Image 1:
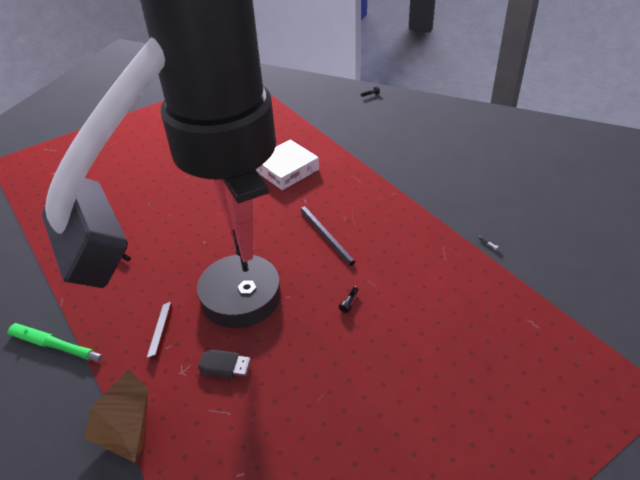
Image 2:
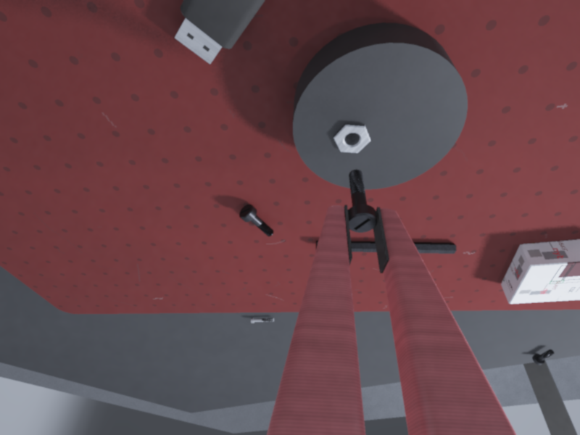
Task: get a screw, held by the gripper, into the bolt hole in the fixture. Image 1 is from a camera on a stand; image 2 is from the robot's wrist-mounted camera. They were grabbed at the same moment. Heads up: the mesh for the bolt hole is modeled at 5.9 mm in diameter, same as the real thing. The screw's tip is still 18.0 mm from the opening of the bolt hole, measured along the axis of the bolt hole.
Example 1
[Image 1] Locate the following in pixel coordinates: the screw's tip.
x=245, y=269
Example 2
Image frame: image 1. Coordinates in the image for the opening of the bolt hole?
x=246, y=286
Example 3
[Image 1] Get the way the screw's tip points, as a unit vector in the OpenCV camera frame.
[0.04, 0.73, 0.68]
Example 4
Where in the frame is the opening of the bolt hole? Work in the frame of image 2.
x=352, y=140
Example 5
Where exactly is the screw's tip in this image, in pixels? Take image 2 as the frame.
x=355, y=174
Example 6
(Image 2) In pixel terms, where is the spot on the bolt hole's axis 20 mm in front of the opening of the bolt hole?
x=356, y=175
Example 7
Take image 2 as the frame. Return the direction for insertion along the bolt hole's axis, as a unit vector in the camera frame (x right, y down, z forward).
[0.04, -0.76, 0.65]
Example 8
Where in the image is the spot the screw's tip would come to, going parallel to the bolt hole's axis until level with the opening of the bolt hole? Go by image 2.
x=351, y=143
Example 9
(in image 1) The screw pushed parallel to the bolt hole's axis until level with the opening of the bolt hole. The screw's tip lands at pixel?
x=248, y=286
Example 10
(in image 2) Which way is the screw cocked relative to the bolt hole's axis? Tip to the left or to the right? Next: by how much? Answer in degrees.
0°
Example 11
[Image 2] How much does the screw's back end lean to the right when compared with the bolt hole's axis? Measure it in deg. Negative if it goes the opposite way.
0
